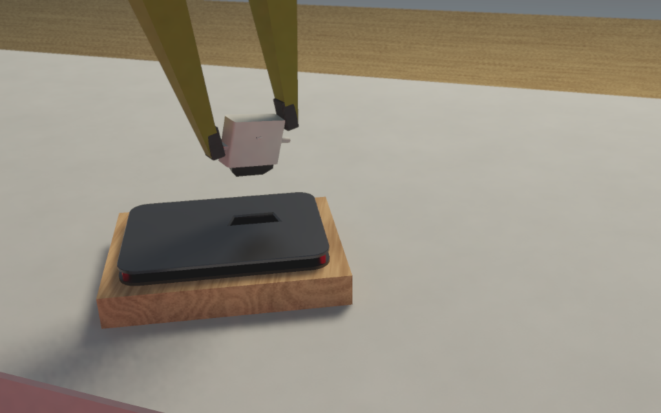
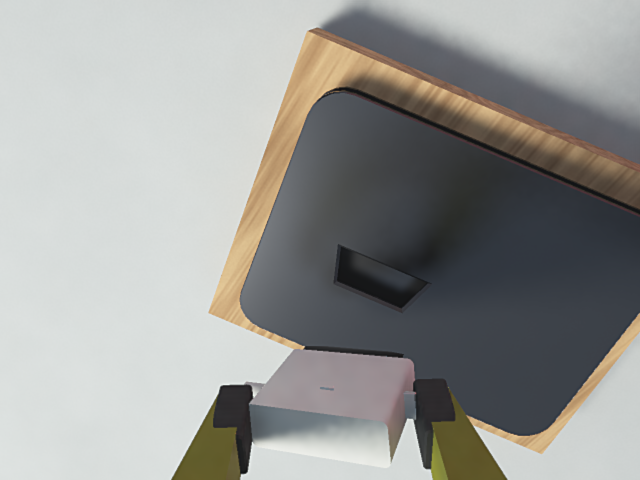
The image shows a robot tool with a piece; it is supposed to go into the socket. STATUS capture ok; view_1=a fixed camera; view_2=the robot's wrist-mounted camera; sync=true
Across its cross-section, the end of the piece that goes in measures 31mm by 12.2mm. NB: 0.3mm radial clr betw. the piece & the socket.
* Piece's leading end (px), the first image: (246, 173)
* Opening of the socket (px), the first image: (254, 218)
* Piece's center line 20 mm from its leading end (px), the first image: (251, 144)
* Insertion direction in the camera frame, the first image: [0.02, 0.91, 0.42]
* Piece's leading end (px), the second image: (359, 360)
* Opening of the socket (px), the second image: (376, 281)
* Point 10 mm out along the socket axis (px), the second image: (374, 296)
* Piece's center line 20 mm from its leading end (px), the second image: (338, 396)
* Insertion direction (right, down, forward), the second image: [0.16, -0.40, 0.90]
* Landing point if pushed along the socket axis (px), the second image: (366, 317)
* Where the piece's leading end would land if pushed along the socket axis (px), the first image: (249, 209)
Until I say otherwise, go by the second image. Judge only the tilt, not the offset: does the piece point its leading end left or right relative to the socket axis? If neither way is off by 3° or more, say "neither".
Right
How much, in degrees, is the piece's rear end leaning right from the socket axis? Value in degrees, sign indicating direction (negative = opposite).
-12
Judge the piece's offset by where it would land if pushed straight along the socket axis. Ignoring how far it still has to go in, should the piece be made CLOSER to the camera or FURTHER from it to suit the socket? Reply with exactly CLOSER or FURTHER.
CLOSER
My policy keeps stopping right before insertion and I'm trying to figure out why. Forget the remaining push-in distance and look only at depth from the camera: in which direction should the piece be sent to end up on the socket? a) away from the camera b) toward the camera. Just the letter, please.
b
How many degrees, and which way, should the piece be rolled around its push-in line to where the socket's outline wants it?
29° clockwise.
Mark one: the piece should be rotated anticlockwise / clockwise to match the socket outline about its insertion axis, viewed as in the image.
clockwise
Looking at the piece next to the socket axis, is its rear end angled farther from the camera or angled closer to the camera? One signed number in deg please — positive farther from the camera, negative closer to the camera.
-3
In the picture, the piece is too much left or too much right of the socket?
Too much left
